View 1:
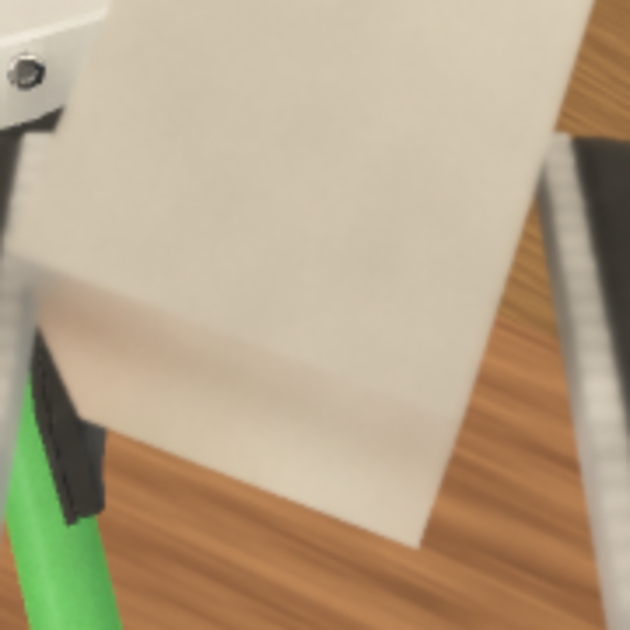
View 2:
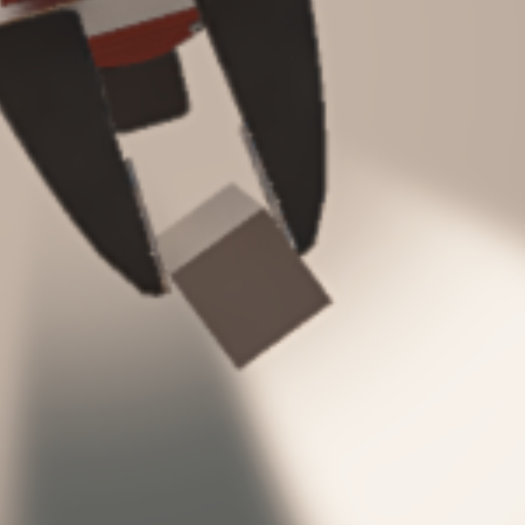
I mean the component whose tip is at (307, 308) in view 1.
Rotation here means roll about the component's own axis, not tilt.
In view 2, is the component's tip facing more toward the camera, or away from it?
toward
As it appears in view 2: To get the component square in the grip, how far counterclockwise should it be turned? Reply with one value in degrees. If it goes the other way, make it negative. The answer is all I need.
-20
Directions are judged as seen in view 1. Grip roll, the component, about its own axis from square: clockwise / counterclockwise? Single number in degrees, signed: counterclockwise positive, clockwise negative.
-20
